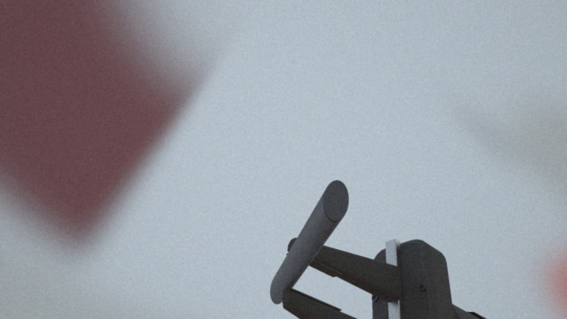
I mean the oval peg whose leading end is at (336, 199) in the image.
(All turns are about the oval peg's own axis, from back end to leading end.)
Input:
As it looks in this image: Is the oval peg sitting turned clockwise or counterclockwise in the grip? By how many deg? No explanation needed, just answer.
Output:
clockwise, 7°
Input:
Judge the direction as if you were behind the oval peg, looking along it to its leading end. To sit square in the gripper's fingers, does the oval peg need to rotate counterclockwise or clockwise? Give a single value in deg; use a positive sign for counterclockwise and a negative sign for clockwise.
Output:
-7
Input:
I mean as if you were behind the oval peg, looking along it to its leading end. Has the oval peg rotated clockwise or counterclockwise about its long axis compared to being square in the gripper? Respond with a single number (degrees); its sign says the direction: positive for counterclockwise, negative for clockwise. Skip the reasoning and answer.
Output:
7
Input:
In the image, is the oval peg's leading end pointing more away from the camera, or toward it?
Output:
toward
